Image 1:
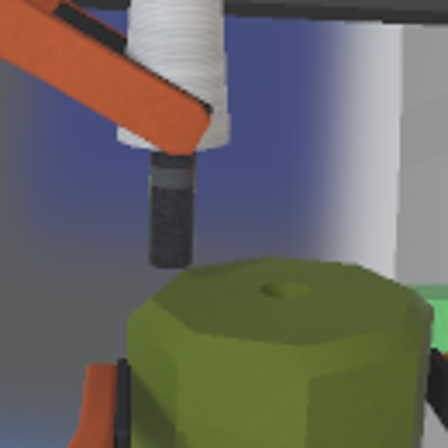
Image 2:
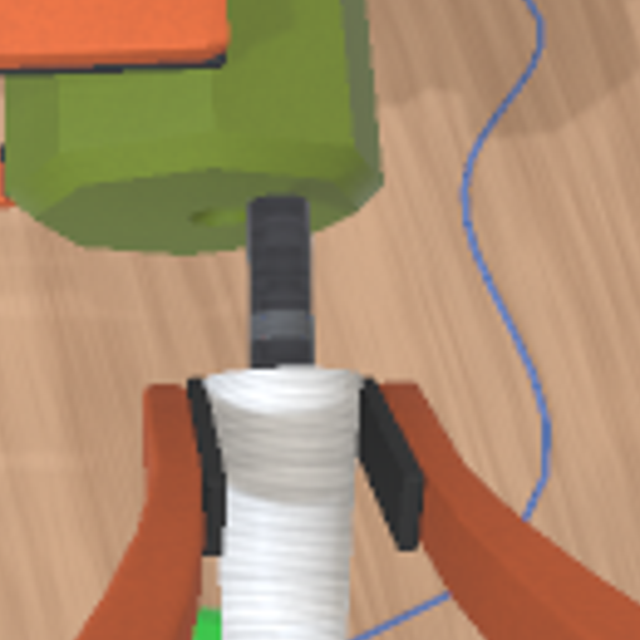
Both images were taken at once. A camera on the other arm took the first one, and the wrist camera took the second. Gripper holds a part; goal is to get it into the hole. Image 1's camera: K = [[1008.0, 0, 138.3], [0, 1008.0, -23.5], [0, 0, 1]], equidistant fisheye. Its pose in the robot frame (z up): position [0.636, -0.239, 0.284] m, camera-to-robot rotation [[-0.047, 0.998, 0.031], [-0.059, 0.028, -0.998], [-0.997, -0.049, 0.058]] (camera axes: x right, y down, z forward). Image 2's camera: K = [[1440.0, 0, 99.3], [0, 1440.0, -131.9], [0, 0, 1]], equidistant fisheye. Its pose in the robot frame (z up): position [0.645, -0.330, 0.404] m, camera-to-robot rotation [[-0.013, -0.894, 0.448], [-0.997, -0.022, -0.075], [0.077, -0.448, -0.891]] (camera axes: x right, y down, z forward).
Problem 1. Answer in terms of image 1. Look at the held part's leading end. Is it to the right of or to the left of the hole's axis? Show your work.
Leading end at (170, 262), hole at (285, 289)
Gap along the axis ≈ 2.5 mm
Pushed straight in, it lands at (170, 281)
Its miss has a component of 115.5 px to the left
Scale that way ≈ 8.43 px/mm
Offset = 115.5 / 8.43 = 13.7 mm
=> Left

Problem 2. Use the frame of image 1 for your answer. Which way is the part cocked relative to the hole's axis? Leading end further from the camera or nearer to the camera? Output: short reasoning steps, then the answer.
If it were straight, the part would be seen about 72° from end-on
It's seen about 70° from end-on
Its back end leans 72 - 70 = 2° nearer to the camera, so its leading end points further from the camera
=> Further

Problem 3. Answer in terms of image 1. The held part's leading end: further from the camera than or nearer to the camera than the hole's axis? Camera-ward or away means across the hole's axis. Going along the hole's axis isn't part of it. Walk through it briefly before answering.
Image 1: leading end at (170, 262), hole at (285, 289)
Image 2: leading end at (278, 202), hole at (219, 217)
Let g be the gap along the axis, d the offset away from image 1's camera, and s the offset to the right in image 1
s ≈ -13.7 mm
In image 1 it looks 2.9 mm out along the axis: 0.94 g + 0.33 d + 0.02 s = 2.9
In image 2 it looks 5.1 mm across the axis (right is positive): 0.98 d - 0.2 s = 5.1
Solving: g = 2.5 mm, d = 2.4 mm
=> Further

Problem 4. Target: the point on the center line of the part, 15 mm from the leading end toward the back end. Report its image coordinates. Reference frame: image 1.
(173, 141)

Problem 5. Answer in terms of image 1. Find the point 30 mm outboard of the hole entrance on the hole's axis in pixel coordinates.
(291, 36)

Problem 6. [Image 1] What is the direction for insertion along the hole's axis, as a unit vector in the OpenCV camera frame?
[0.00, 1.00, 0.03]

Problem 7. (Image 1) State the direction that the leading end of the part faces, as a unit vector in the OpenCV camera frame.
[-0.02, 1.00, 0.06]

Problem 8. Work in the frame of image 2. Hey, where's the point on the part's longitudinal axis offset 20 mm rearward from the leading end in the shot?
(283, 433)

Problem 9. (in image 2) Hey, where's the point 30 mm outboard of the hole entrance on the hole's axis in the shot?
(232, 532)

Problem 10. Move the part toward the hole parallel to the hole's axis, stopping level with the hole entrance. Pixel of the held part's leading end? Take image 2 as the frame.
(276, 174)
